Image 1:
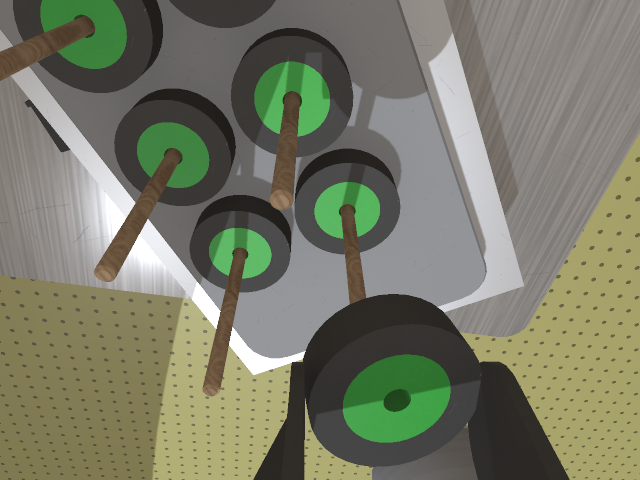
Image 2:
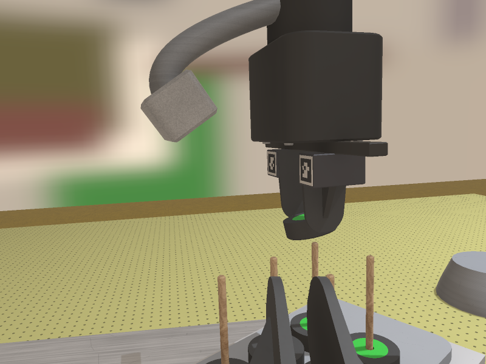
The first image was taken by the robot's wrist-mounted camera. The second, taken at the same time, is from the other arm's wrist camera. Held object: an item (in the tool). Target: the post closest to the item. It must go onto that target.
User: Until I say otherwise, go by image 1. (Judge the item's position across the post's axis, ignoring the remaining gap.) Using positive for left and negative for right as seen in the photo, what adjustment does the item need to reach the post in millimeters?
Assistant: +3.0 mm

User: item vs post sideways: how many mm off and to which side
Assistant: 3.0 mm, right

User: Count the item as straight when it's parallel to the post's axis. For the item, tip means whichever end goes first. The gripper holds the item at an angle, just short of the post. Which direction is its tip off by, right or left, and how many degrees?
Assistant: Left, 10 degrees

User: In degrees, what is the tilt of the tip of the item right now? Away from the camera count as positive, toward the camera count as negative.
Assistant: +9°

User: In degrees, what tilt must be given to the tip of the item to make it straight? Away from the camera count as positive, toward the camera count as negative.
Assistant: -9°

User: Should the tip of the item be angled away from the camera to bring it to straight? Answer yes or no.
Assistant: no
